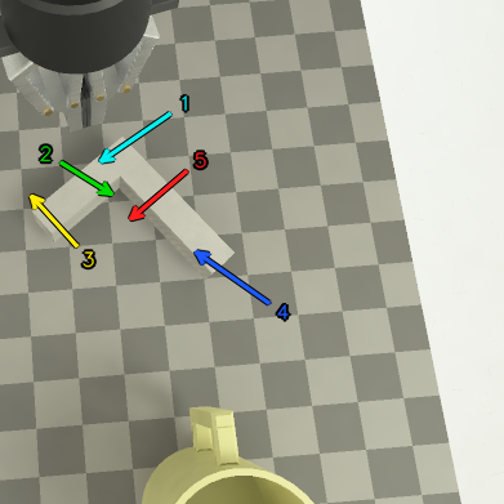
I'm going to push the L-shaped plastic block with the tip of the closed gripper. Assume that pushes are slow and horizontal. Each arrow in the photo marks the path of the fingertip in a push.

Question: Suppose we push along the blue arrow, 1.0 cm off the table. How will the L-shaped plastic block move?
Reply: It slides along with almost no turn.
